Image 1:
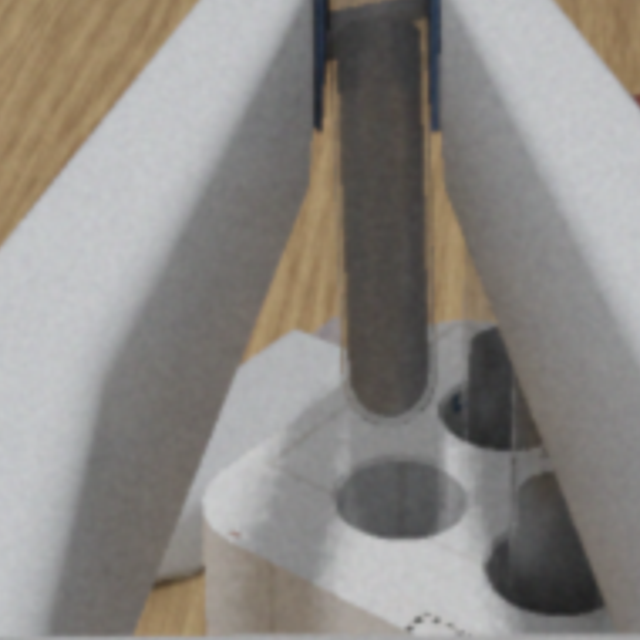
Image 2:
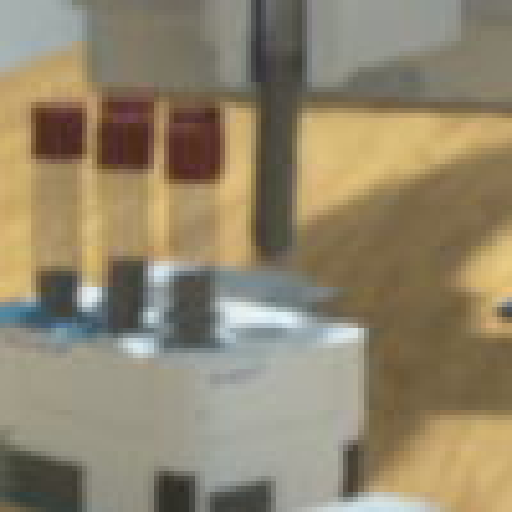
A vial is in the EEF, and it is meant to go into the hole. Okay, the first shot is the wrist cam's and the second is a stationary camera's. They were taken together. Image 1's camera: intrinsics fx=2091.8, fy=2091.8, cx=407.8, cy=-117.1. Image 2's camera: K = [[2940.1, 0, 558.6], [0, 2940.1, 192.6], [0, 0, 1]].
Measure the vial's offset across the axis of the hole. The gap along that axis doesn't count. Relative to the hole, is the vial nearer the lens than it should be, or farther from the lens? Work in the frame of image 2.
Farther
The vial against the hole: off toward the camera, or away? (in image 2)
away
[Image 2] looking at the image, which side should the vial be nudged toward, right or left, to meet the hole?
left
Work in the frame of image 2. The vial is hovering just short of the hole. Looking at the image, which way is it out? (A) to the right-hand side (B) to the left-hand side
A
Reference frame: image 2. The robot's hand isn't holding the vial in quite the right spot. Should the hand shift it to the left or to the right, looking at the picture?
It should shift it to the left.
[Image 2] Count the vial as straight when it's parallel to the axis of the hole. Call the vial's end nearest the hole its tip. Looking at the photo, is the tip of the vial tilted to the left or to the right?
To the left.
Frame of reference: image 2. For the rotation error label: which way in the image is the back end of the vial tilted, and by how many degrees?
Right, 1.6°
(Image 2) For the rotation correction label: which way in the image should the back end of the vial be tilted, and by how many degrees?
Left, 1.6°
